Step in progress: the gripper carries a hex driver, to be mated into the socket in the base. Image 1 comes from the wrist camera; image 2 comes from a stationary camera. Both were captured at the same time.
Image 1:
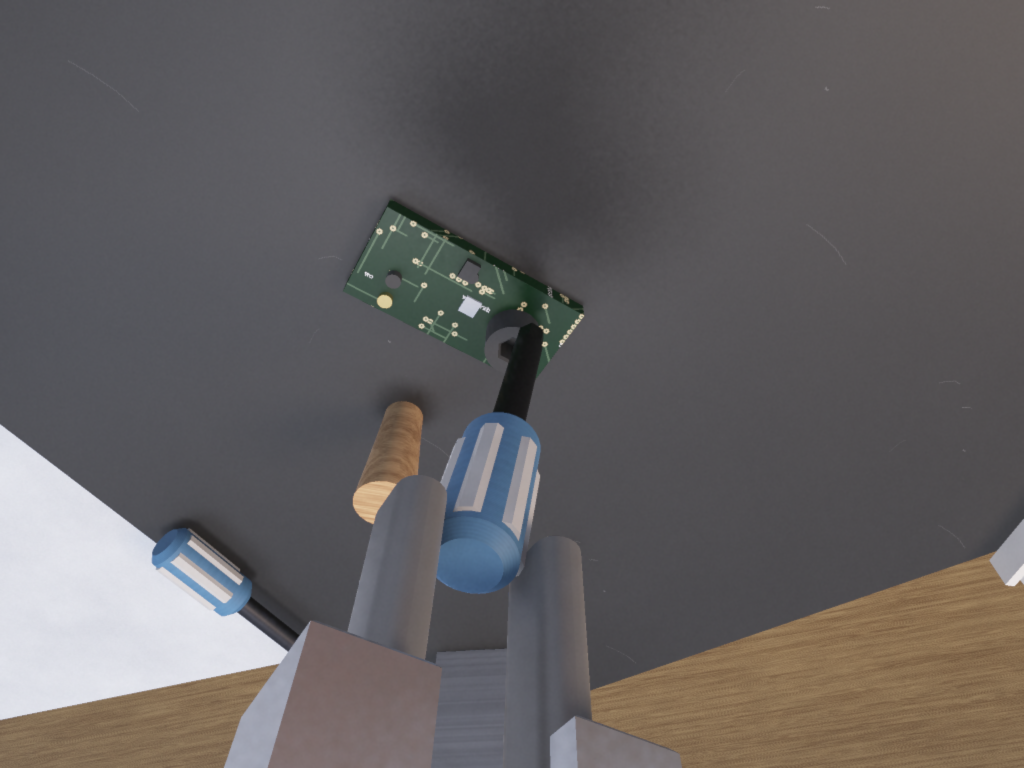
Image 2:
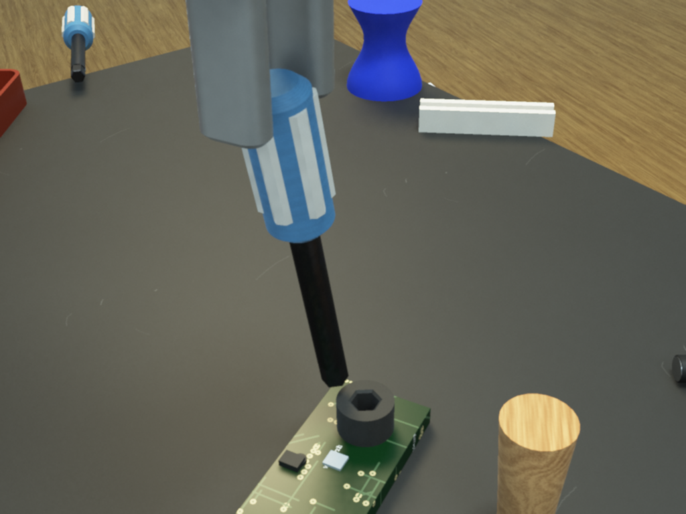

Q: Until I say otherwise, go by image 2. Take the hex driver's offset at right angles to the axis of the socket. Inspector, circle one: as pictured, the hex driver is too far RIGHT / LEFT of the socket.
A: Left
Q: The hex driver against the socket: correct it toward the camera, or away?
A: toward the camera
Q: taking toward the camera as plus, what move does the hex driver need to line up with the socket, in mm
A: +6.0 mm
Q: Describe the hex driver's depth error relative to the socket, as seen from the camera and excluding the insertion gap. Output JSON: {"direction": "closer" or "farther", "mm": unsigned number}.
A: {"direction": "farther", "mm": 6.0}
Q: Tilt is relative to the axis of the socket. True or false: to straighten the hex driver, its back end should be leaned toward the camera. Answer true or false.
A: false
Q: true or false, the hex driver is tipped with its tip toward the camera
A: false
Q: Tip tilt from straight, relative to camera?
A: 7.2° away from the camera.
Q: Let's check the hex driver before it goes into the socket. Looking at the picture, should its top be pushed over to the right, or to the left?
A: Right
